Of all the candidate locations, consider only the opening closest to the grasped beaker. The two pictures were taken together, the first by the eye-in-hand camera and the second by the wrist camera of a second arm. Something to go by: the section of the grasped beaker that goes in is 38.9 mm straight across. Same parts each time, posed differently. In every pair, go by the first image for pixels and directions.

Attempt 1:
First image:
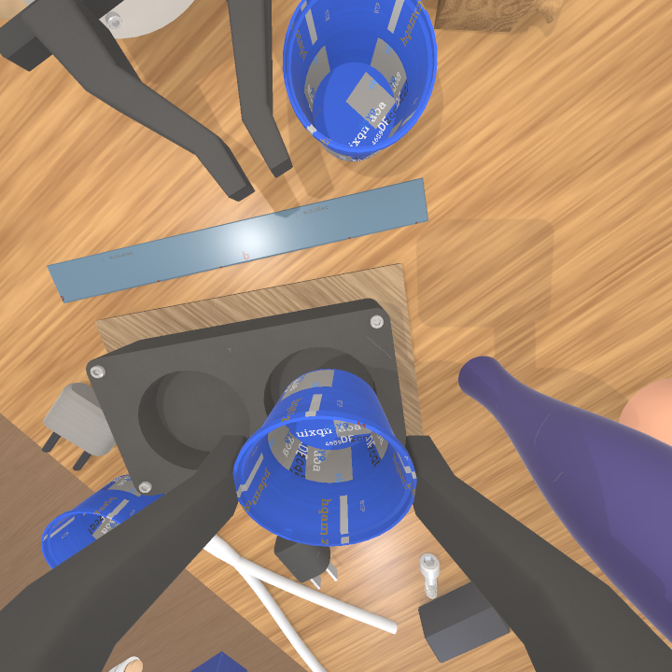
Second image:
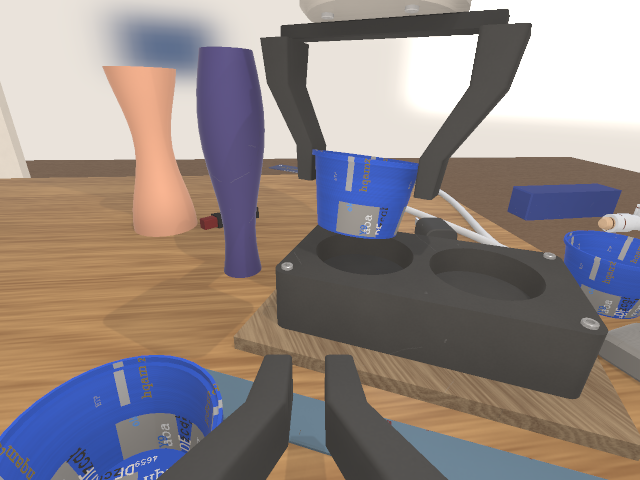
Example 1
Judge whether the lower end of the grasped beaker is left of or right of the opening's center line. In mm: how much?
4.0 mm right
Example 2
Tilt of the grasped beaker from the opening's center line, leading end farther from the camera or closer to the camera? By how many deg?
10° closer
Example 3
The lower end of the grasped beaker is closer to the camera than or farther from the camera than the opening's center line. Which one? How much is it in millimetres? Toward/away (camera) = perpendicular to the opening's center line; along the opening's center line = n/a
2.3 mm closer
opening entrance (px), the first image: (320, 401)
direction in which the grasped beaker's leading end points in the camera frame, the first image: [0.03, -0.41, 0.91]

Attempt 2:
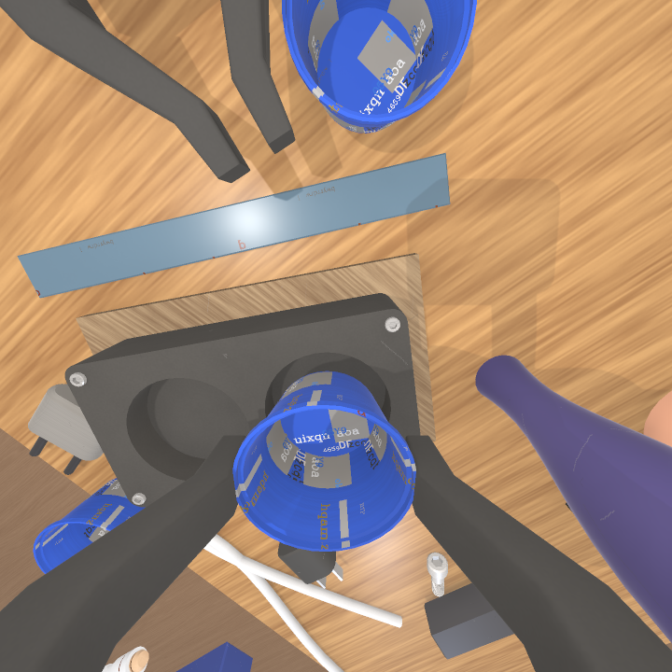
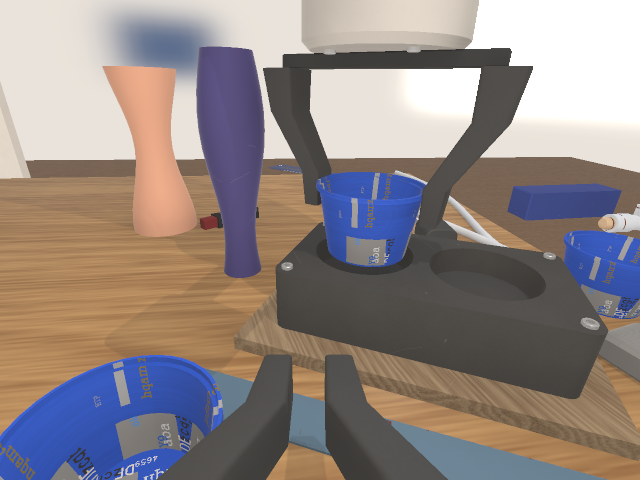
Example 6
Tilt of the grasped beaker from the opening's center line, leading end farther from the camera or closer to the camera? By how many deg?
0°
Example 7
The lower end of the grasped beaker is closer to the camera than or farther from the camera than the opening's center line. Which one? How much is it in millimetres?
2.3 mm farther
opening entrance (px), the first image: (327, 411)
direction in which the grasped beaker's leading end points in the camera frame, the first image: [0.00, -0.32, 0.95]

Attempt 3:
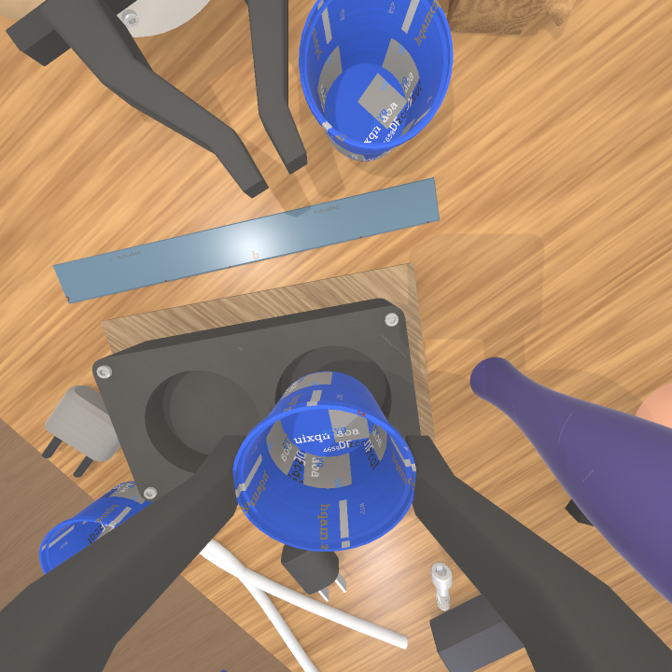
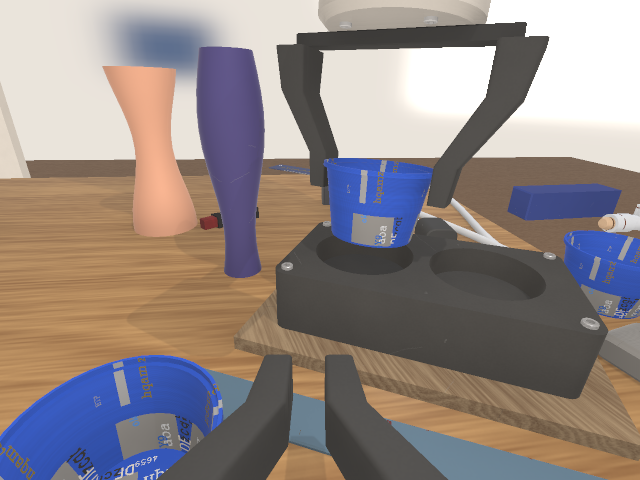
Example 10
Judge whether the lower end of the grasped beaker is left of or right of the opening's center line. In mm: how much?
2.1 mm left
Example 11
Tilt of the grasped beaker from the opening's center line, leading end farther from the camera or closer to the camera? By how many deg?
6° closer
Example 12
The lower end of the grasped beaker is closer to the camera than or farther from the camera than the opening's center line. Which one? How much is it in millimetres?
1.6 mm farther
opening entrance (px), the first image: (333, 402)
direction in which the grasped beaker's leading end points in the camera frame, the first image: [0.00, -0.32, 0.95]
